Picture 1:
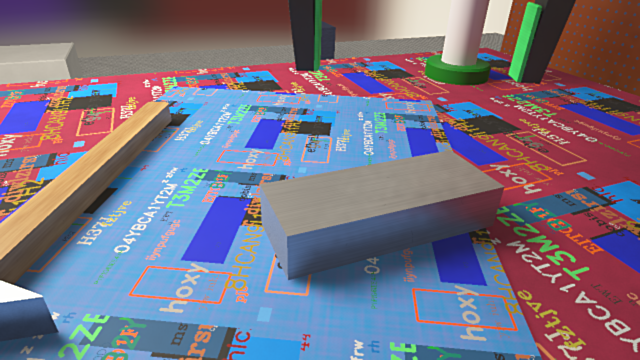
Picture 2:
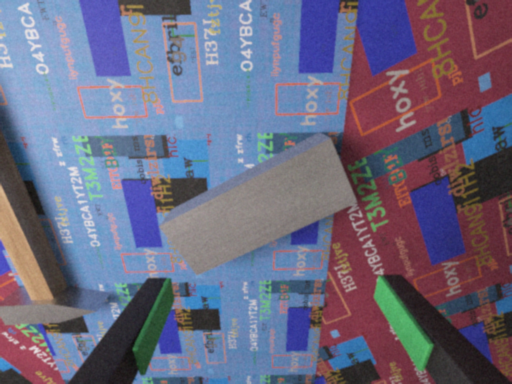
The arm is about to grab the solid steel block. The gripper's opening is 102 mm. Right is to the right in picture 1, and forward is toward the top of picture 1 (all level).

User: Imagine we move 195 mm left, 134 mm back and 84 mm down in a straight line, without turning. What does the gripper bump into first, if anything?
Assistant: Nothing
